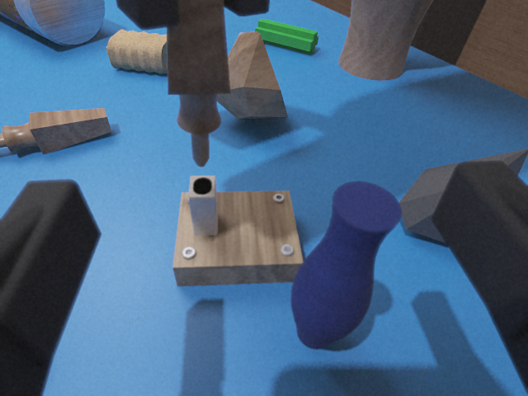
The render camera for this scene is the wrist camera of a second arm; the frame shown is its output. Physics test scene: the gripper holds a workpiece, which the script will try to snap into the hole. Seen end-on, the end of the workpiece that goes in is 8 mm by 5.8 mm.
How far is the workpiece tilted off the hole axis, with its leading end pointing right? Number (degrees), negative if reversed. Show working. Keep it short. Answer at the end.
Leading end at [201, 162]
30 mm back along its center line: [197, 82]
If it were straight, that would be at [193, 81]
The difference has a component of 4.2 px right
At about 3.57 px/mm, that's 4.2 / 3.57 = 1.2 mm
Its upper end leans asin(1.2 / 30) = 2° that way, so its leading end points left
Answer: -2
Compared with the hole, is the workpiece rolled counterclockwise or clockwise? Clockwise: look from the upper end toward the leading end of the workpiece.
Counterclockwise
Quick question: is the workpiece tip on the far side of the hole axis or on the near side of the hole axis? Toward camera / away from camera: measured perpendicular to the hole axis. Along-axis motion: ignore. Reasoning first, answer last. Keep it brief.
Leading end at [201, 162], hole at [202, 185]
Gap along the axis ≈ 8.1 mm
Pushed straight in, it lands at [202, 179]
Its miss has a component of 6.0 px to the far side
Scale that way ≈ 1.91 px/mm
Offset = 6.0 / 1.91 = 3.1 mm
Answer: Far side
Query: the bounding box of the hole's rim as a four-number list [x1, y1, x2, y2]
[193, 178, 210, 194]
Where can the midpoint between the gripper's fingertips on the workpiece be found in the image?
[196, 10]
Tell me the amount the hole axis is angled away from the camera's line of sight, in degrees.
46
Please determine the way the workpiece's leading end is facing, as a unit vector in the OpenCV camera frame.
[-0.08, 0.70, 0.71]
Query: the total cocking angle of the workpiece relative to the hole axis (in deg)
2
